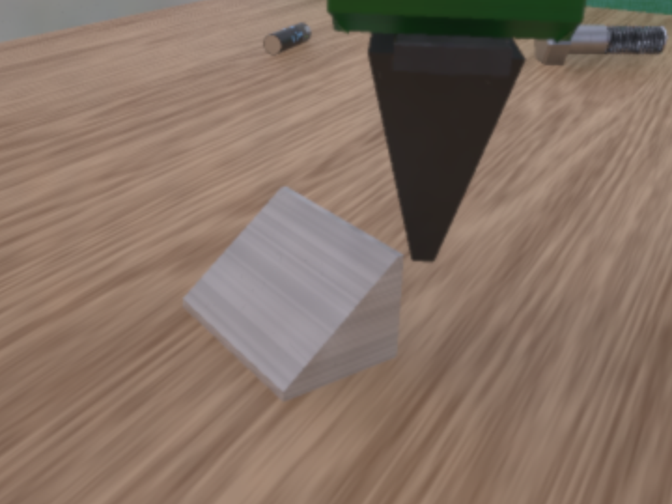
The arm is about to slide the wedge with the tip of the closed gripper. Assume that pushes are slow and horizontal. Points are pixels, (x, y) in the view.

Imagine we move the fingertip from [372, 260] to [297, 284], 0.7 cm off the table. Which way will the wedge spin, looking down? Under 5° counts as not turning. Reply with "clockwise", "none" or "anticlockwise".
anticlockwise
